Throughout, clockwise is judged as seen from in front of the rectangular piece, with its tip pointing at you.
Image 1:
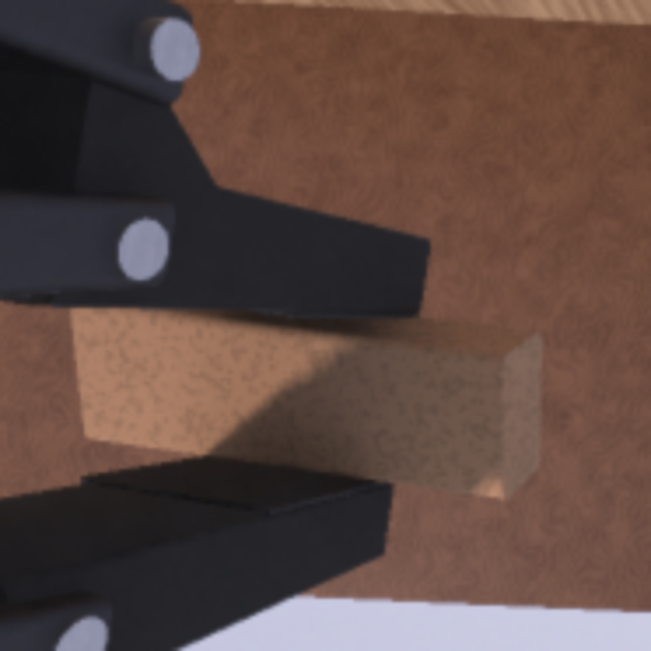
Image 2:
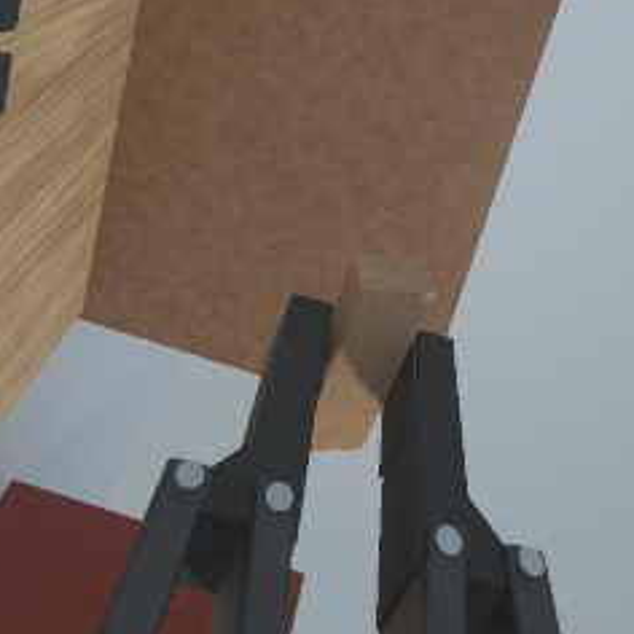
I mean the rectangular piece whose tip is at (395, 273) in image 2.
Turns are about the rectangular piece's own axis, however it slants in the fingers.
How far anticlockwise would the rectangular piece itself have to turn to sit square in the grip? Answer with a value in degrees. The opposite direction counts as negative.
-17
